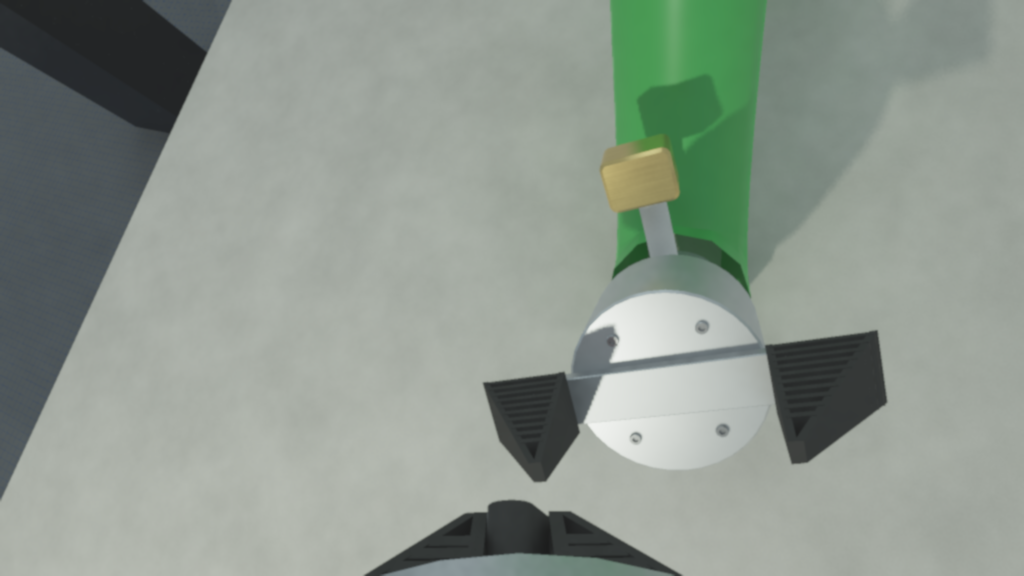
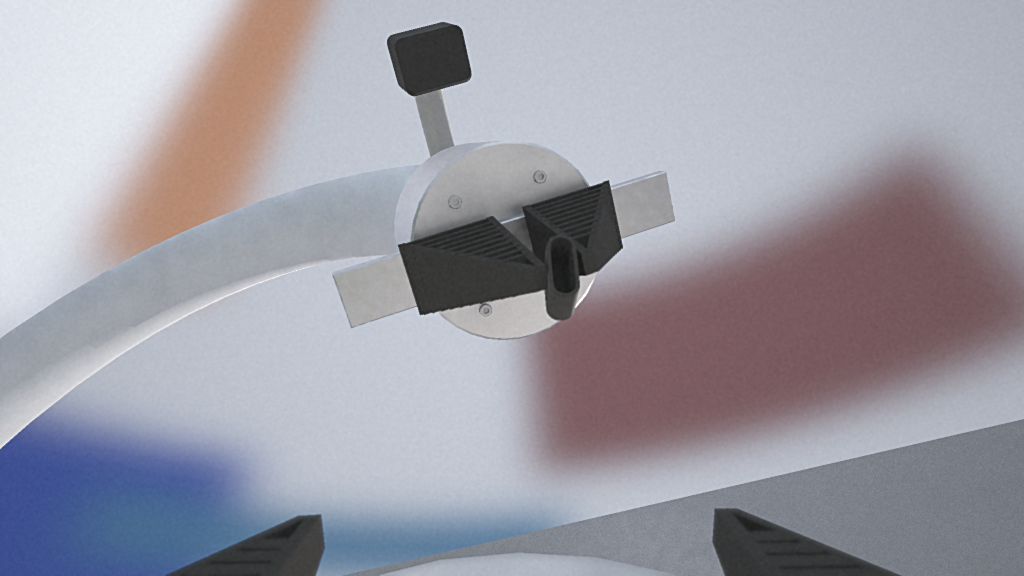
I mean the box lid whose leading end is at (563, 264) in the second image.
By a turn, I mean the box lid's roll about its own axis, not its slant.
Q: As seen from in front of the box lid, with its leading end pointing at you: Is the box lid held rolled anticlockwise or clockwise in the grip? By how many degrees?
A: clockwise, 19.1°
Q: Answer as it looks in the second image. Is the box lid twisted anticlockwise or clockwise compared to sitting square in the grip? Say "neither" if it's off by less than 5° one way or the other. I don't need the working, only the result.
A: clockwise
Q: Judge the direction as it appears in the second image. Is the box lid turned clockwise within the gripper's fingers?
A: yes
